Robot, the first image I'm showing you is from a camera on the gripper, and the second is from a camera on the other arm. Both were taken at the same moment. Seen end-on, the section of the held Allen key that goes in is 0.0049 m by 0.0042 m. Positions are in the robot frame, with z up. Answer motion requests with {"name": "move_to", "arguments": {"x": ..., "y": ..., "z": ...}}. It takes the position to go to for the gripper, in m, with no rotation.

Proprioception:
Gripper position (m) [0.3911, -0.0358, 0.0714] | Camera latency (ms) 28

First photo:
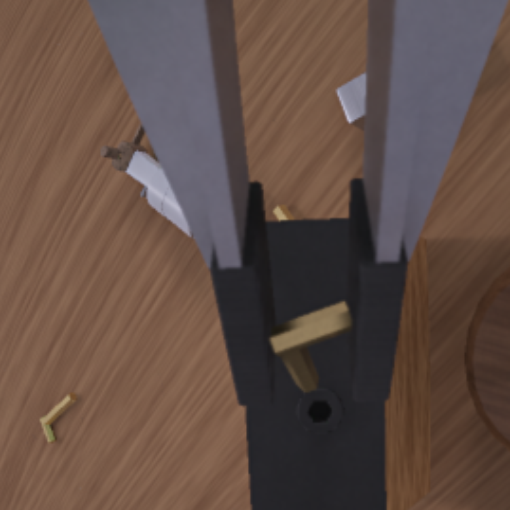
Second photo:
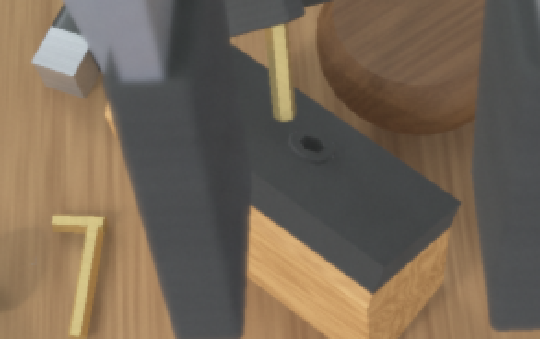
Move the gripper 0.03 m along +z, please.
{"name": "move_to", "arguments": {"x": 0.3911, "y": -0.0358, "z": 0.1014}}
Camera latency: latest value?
28 ms
